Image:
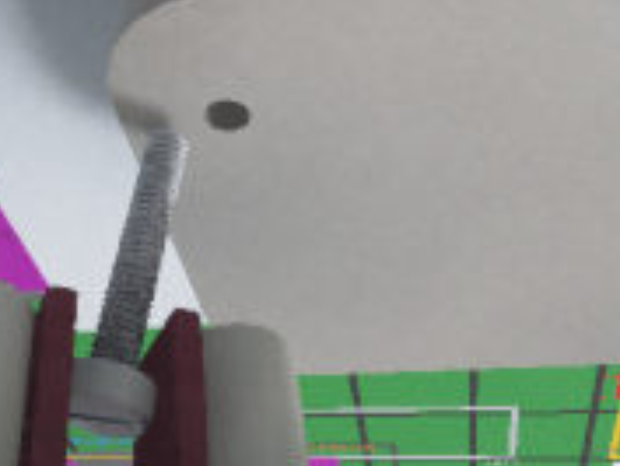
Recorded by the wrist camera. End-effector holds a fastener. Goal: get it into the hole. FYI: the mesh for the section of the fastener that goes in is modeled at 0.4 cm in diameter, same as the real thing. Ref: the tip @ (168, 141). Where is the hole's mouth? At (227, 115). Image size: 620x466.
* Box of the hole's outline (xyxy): [204, 100, 250, 131]
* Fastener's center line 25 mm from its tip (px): (100, 413)
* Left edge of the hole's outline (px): (204, 114)
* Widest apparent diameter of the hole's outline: 47 px
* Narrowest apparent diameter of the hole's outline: 31 px
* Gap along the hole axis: 1.5 mm
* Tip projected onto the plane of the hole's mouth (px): (169, 129)
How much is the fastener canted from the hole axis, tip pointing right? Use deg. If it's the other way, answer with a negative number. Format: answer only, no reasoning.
+7.4
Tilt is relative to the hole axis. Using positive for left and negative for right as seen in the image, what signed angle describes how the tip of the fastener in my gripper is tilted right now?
-7.4°
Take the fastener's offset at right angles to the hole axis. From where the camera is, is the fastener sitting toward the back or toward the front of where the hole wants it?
back
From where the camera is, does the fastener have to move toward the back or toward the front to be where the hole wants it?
front
